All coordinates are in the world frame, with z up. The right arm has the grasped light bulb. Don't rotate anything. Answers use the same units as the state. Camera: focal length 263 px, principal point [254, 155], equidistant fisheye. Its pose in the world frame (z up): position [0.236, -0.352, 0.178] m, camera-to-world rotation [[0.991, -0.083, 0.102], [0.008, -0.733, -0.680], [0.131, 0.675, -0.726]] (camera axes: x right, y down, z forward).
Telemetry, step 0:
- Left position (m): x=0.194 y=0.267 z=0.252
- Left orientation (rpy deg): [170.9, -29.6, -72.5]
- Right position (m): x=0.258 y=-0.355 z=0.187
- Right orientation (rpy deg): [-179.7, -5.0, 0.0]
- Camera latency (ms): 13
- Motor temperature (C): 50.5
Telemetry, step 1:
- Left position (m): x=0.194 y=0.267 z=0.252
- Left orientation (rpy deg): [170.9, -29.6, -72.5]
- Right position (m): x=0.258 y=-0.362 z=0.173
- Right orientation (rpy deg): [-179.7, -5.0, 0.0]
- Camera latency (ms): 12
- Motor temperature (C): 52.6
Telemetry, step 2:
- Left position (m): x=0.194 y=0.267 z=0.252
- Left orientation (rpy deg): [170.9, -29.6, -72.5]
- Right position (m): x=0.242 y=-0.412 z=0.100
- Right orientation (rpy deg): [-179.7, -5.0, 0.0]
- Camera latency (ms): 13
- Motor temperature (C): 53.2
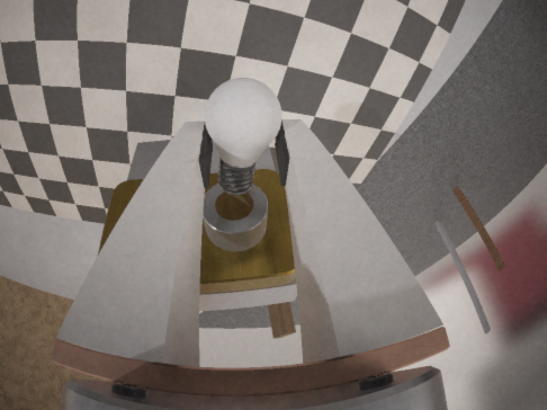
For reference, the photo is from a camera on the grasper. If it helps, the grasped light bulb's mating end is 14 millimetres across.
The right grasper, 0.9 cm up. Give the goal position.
x=0.242 y=-0.412 z=0.109
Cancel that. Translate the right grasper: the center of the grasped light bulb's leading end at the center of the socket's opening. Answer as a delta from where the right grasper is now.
x=-0.001 y=-0.004 z=0.007
